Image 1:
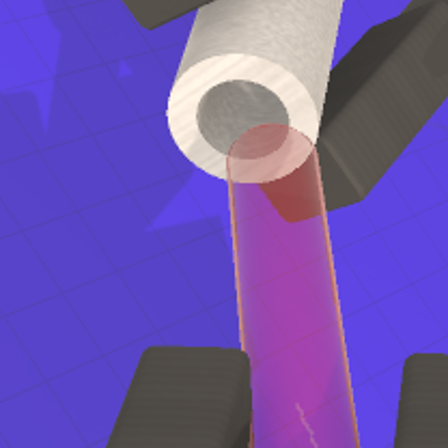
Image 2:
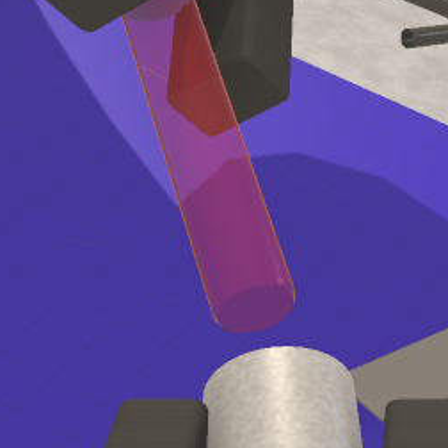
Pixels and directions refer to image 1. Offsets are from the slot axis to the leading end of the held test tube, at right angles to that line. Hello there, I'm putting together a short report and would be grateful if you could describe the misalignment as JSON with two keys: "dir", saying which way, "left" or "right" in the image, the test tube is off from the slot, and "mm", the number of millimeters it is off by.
{"dir": "right", "mm": 4.3}
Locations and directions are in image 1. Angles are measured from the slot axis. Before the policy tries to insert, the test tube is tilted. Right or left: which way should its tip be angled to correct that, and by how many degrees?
Right, 12 degrees
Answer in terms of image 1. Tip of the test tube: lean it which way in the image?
Right
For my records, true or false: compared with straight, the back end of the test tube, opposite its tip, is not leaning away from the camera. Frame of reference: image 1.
False
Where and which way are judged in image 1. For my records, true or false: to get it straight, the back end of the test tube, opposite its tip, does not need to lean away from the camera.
True
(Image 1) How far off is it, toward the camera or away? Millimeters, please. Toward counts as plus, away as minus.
+2.4 mm
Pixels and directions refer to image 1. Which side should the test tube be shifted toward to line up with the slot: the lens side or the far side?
the far side
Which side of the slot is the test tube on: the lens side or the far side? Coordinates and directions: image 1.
the lens side
